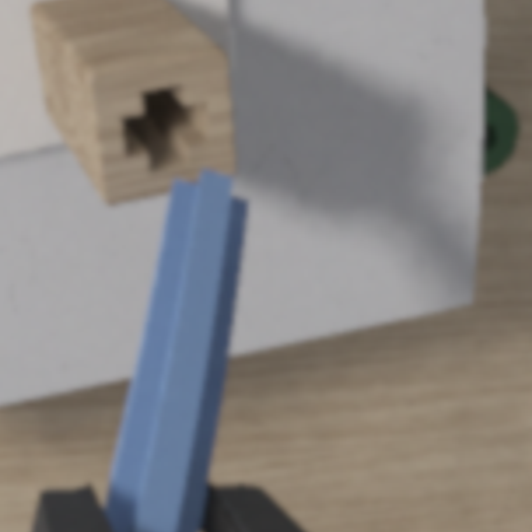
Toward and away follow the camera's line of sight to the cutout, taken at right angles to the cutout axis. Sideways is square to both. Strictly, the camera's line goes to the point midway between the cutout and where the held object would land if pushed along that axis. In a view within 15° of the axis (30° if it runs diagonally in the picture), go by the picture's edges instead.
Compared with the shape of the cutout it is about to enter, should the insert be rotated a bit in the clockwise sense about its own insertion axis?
No

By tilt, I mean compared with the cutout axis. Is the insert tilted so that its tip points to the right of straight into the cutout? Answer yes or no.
yes

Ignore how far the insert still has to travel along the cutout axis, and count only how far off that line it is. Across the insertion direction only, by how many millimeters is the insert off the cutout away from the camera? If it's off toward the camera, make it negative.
+11.2 mm
